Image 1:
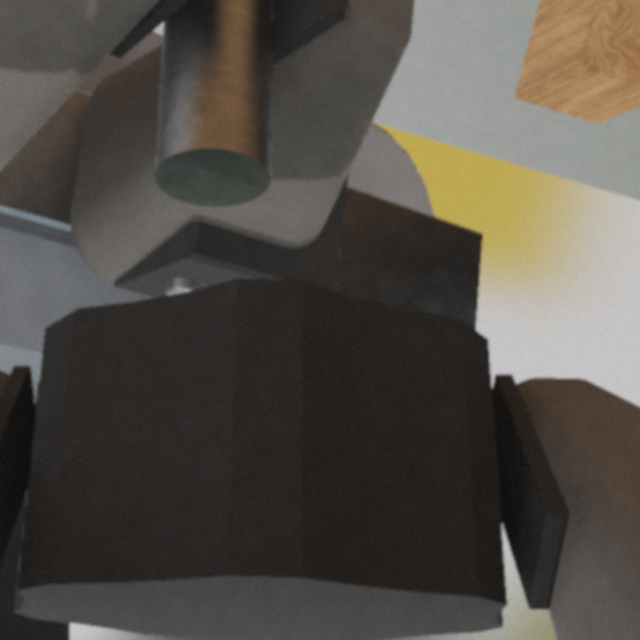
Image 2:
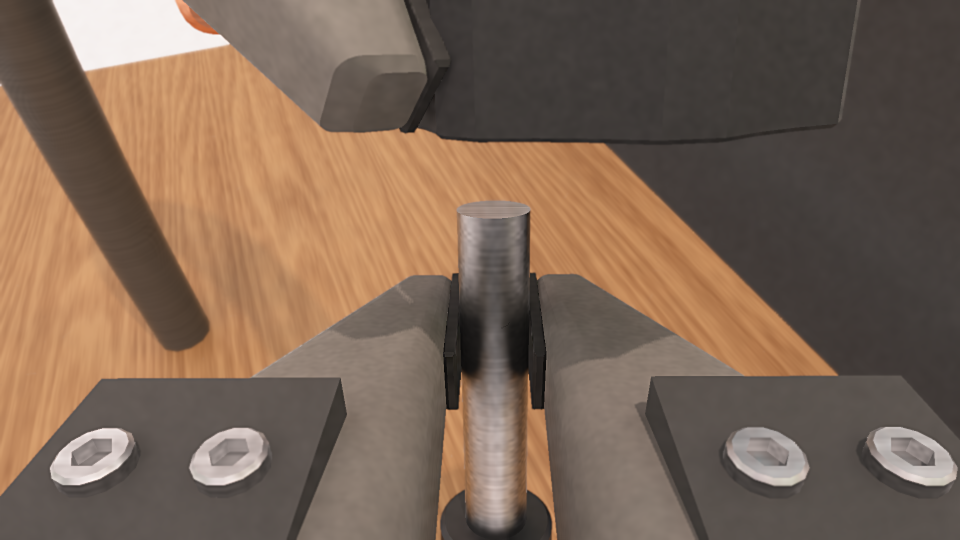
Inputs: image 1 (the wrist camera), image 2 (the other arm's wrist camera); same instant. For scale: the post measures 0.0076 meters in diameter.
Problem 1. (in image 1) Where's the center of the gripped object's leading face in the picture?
[262, 377]
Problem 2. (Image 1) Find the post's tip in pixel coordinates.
[212, 179]
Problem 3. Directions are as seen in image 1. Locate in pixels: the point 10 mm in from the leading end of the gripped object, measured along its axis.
[259, 512]
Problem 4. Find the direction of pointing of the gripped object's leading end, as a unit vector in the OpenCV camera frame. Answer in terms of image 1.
[0.03, -0.93, 0.36]
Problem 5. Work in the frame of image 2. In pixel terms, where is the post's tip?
[493, 208]
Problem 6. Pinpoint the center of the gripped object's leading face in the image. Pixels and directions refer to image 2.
[606, 120]
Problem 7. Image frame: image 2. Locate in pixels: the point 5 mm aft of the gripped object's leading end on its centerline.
[608, 57]
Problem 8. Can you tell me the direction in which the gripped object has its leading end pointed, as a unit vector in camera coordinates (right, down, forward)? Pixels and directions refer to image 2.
[0.03, 0.95, 0.32]
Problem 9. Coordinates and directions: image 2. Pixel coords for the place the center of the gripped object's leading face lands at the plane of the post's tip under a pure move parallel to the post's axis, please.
[600, 230]
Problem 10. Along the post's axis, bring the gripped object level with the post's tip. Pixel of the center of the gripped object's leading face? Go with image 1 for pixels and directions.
[264, 259]
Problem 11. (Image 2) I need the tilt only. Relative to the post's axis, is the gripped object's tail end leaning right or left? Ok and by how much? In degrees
1 degree left
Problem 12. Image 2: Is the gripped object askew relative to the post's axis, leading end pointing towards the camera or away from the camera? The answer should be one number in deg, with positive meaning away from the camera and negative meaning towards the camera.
-1
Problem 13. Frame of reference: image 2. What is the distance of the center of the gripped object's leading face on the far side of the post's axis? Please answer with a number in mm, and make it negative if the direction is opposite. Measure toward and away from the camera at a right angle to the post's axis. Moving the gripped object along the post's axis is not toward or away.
-7.3
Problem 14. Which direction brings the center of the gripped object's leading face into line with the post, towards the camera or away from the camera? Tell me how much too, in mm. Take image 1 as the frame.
12.0 mm towards
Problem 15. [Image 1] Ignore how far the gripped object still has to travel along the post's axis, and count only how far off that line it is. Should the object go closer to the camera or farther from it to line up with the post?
Closer
